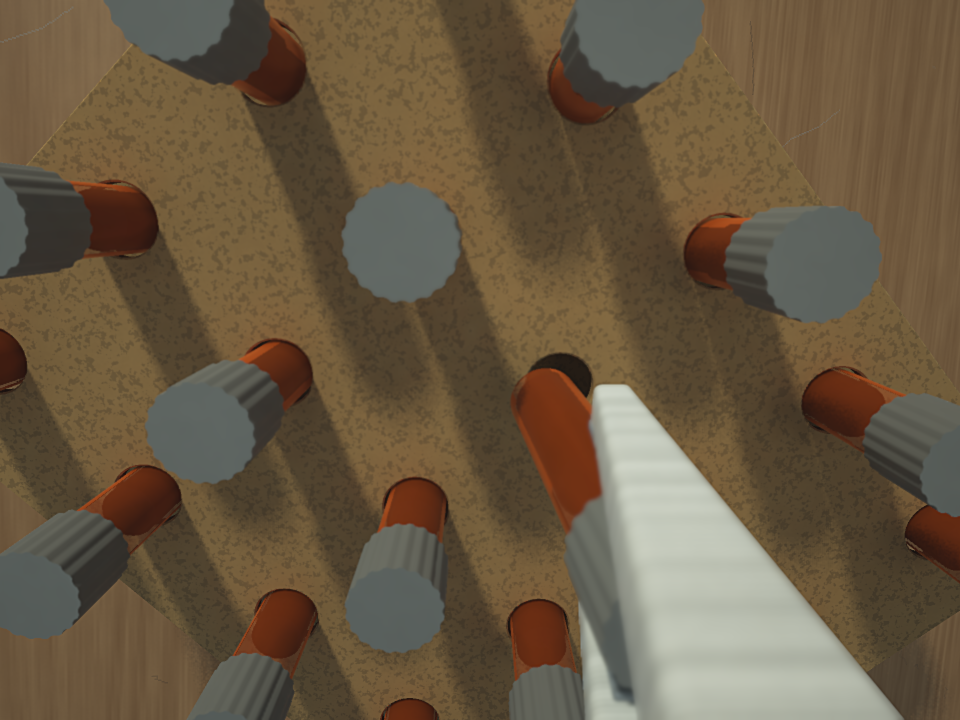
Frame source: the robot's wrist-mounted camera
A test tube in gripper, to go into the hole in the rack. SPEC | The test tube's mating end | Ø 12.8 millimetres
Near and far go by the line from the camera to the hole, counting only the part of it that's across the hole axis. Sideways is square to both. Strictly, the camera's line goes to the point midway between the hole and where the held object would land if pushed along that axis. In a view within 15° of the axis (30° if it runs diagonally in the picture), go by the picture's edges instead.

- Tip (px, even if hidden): (542, 398)
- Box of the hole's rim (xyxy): [525, 354, 594, 419]
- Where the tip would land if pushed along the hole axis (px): (538, 386)
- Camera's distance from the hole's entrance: 11.6 cm
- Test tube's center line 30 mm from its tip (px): (590, 475)
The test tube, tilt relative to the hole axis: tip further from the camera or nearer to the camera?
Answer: Nearer
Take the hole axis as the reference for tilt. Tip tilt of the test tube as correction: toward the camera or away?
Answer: As correction, the tip should be tilted 5.3° away from the camera.
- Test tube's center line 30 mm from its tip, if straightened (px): (567, 465)
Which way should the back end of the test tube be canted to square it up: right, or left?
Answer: It should be canted left.
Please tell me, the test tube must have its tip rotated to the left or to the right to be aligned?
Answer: To the right.
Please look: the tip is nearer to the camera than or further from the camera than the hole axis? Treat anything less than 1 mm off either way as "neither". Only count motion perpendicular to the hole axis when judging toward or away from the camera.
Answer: Nearer
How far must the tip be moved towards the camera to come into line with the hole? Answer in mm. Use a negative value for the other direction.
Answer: -2.1
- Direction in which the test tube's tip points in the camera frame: [-0.12, -0.29, 0.95]
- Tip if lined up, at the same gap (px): (566, 399)
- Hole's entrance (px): (559, 387)
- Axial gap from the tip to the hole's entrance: 8.1 mm
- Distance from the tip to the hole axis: 4.5 mm
